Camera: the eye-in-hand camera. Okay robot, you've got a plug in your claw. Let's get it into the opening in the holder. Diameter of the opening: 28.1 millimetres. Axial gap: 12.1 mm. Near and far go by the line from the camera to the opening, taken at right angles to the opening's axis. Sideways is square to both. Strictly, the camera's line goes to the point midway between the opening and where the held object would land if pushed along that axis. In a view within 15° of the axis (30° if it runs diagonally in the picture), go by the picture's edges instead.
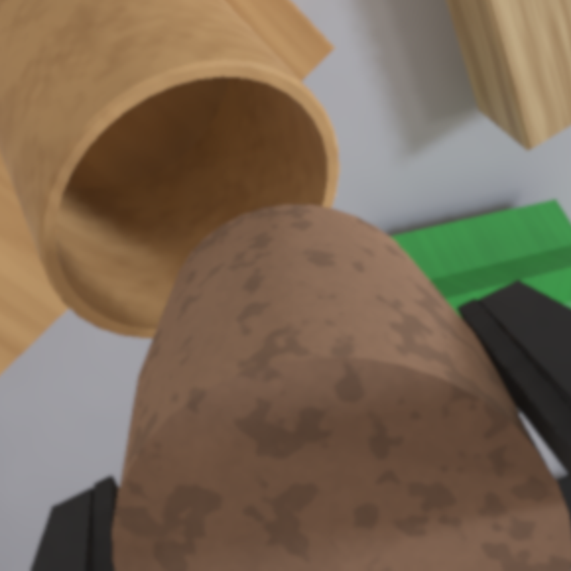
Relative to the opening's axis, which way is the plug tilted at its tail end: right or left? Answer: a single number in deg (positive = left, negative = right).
16
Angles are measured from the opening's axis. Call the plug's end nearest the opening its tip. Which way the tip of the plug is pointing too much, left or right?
It points too much to the right.
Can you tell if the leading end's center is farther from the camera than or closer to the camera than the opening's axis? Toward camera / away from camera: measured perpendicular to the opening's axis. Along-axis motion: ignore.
Farther
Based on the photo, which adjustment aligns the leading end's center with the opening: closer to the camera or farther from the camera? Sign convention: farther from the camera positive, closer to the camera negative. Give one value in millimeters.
-5.9
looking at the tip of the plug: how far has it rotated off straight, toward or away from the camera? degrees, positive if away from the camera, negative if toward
+17°
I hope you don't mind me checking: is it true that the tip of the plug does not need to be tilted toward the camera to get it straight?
No
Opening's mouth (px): [196, 207]
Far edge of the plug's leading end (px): [352, 425]
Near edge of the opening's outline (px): [131, 107]
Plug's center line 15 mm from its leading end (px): [321, 455]
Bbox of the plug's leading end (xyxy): [169, 205, 430, 434]
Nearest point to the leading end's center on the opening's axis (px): [252, 295]
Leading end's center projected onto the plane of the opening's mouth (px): [239, 234]
